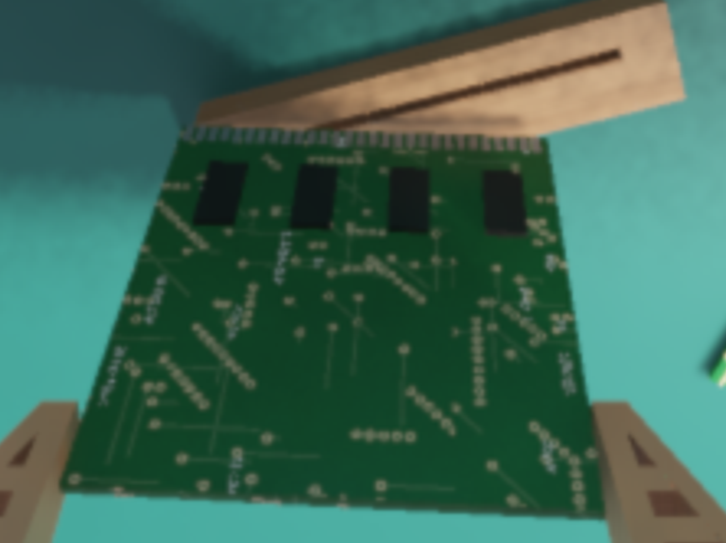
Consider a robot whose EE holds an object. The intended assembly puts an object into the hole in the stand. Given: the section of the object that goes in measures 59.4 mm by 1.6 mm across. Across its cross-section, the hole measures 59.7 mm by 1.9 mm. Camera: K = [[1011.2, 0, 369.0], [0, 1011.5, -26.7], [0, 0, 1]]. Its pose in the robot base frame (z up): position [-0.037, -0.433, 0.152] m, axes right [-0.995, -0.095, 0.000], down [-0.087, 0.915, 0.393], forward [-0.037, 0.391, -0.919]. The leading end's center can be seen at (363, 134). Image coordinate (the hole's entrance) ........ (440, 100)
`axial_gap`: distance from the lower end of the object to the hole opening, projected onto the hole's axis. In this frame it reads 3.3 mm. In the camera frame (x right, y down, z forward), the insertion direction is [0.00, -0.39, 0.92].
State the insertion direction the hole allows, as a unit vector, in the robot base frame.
[0.00, 0.00, -1.00]
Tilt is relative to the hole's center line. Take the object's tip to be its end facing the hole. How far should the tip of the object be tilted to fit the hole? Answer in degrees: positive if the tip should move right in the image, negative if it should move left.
-3.5°
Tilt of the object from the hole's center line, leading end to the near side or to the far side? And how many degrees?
Near side, 6.1°
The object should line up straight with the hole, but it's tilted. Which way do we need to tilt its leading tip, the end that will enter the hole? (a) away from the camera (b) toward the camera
a
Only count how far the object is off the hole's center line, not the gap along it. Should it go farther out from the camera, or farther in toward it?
Farther in toward the camera, 3.7 mm.
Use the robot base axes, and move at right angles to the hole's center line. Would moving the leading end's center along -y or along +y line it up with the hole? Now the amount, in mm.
-y, 5.6 mm
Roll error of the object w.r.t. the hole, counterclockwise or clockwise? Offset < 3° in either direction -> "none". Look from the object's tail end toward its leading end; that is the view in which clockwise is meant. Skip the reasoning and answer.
Clockwise
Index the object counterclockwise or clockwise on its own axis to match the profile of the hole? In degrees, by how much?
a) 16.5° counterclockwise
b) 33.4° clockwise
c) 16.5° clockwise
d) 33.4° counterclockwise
a
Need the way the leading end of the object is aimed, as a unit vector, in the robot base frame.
[-0.04, -0.11, -0.99]
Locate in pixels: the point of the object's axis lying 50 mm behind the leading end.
(338, 395)
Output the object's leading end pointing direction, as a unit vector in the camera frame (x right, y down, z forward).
[0.06, -0.49, 0.87]
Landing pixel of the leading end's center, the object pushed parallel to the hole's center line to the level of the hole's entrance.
(363, 123)
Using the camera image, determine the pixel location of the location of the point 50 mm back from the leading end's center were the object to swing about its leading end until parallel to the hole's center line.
(361, 363)
